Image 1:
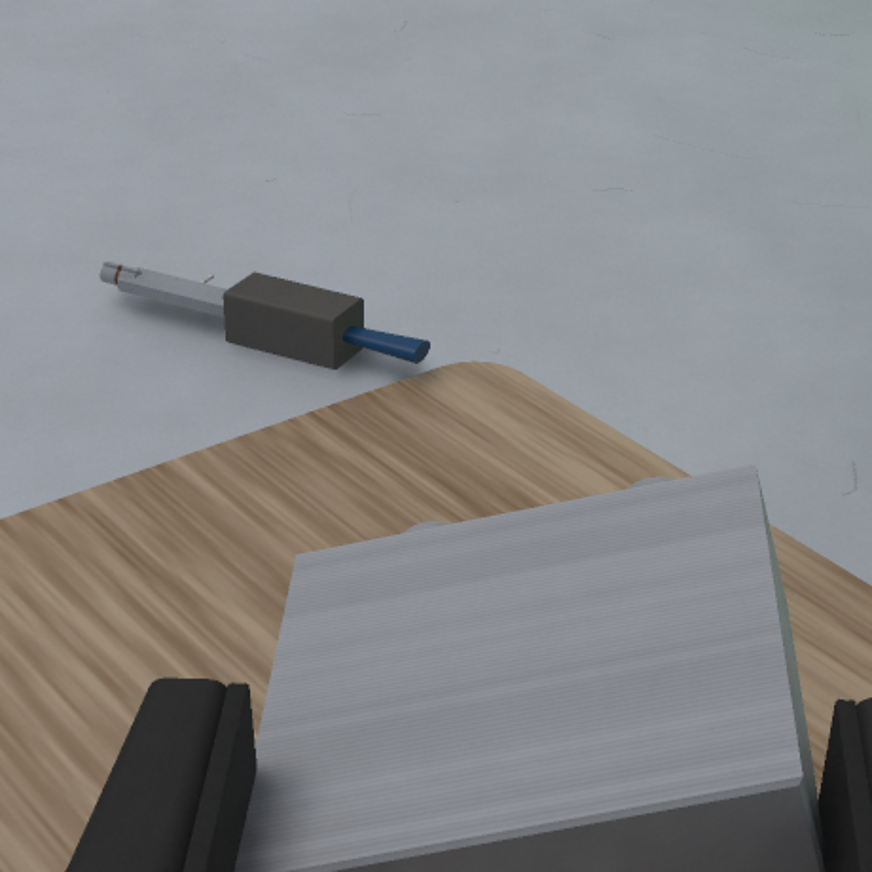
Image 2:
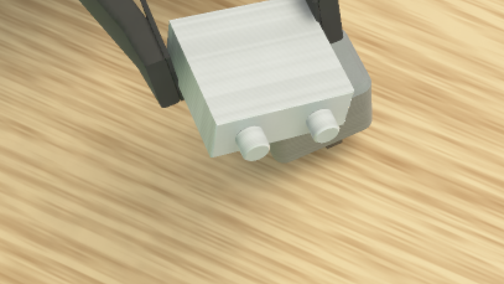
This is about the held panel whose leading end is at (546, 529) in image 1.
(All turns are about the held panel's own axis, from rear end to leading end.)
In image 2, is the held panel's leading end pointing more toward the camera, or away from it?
Toward
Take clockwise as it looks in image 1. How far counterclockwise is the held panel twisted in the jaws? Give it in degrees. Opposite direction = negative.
+16
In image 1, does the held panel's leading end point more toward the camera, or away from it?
Away
